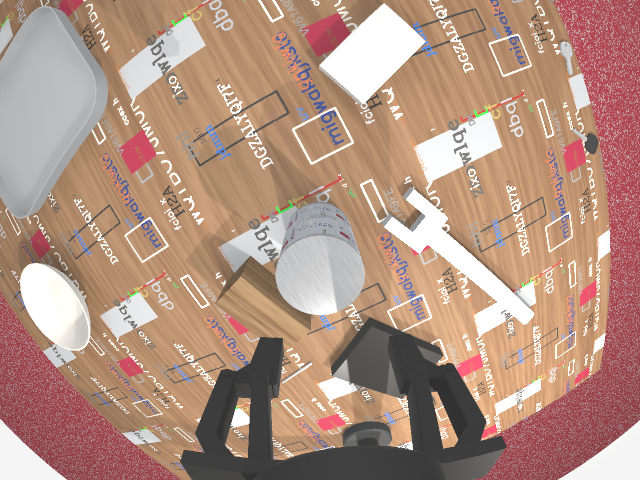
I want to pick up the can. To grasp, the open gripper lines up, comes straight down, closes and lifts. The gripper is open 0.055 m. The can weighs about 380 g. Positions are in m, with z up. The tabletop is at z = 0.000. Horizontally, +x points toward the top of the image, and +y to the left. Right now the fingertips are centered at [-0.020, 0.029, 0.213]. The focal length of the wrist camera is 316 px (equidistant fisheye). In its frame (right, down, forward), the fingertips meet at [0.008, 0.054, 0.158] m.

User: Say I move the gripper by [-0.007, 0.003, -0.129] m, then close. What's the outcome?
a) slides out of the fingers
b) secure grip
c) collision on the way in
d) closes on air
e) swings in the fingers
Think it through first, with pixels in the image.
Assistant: Open fingertips: [293, 257] and [355, 257]
Their height above the table: 0.084 m
Way in: a finger hits the can at [359, 274].
Answer: c
